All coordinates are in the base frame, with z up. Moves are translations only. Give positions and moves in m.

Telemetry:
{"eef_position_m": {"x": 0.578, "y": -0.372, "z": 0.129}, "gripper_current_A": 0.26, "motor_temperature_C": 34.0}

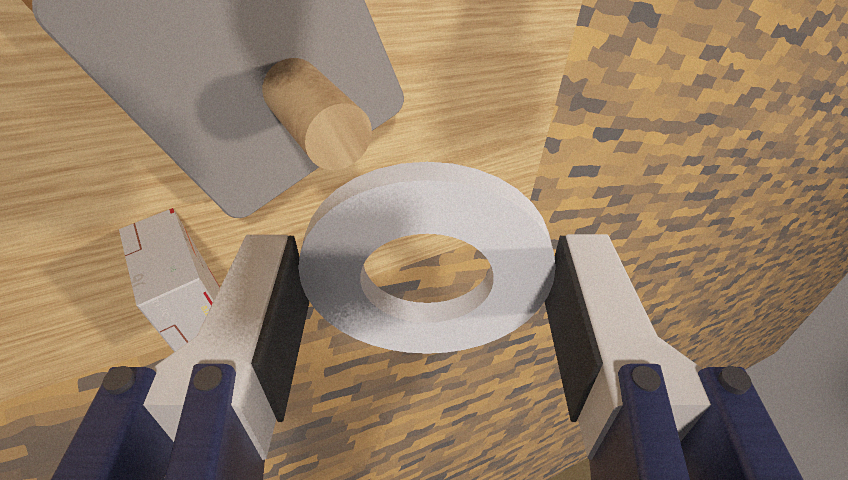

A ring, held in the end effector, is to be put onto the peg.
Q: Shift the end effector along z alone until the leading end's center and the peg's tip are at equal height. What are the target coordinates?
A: {"x": 0.578, "y": -0.372, "z": 0.071}
